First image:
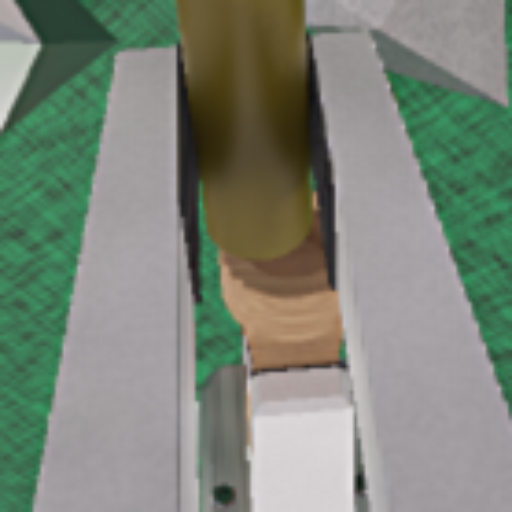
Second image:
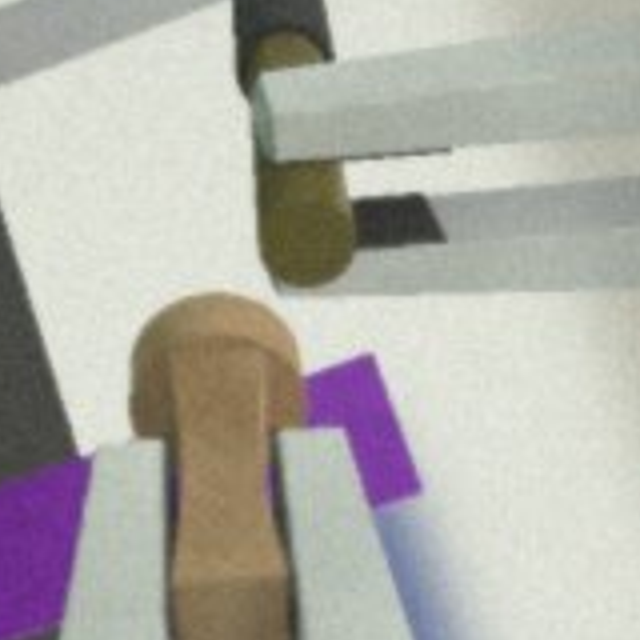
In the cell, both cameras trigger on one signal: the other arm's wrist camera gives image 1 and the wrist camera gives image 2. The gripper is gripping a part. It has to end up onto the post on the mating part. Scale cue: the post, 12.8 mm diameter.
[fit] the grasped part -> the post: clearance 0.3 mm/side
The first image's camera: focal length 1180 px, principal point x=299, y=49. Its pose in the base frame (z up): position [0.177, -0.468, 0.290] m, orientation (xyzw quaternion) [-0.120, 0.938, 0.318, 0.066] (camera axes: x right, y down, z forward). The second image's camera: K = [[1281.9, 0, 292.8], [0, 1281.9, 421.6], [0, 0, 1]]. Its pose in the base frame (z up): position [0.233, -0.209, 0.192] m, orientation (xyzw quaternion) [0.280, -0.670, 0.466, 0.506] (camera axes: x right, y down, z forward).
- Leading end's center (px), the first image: x=290, y=239
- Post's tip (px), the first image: x=259, y=216
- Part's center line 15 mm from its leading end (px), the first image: x=292, y=307
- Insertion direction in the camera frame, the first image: [-0.03, -0.73, -0.68]
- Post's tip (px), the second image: x=307, y=245
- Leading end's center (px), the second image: x=215, y=365
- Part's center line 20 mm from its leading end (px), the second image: x=222, y=470
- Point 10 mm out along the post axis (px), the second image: x=312, y=285
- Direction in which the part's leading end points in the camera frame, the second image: [-0.09, -0.58, 0.81]
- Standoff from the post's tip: 20 mm
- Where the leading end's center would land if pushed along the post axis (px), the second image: x=215, y=276
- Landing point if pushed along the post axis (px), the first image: x=285, y=139

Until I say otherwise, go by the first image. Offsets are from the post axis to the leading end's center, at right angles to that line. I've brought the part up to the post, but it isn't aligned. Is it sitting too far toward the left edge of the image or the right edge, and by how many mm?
The right edge, 4 mm

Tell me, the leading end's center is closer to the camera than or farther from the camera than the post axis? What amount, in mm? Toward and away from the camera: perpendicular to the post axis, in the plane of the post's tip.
12 mm farther

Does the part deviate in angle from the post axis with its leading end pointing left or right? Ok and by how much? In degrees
1° right

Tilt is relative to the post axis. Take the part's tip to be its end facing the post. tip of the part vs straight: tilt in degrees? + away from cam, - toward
+2°

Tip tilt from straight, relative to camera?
2° away from the camera.

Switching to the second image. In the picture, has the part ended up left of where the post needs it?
Yes

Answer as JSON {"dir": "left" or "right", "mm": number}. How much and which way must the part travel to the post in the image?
{"dir": "right", "mm": 12}
